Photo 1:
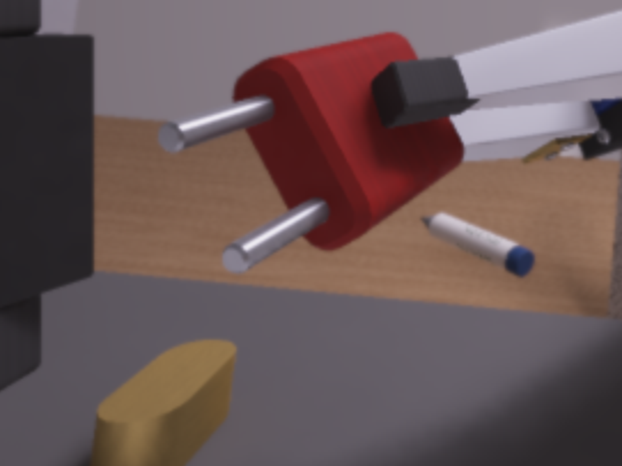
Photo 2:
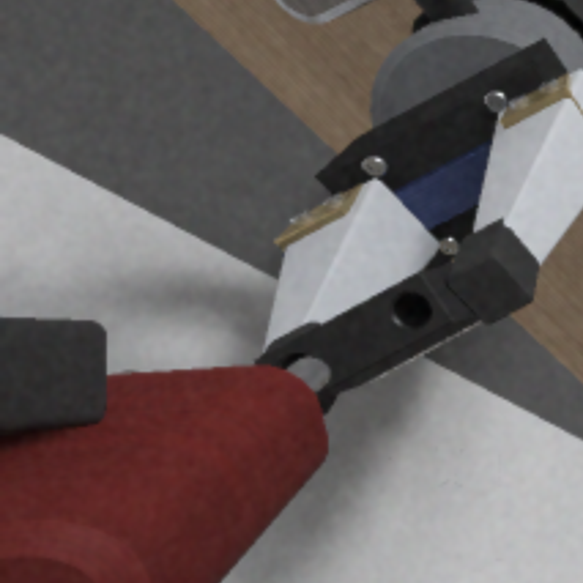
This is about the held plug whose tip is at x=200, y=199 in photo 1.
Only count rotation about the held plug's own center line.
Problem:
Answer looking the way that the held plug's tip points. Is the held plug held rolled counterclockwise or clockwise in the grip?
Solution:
counterclockwise
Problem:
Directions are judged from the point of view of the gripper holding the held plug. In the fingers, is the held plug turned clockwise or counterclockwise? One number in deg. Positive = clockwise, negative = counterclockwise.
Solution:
-5
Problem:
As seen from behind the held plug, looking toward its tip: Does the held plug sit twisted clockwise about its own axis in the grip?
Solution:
no
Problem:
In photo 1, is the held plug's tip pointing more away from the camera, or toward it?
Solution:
toward
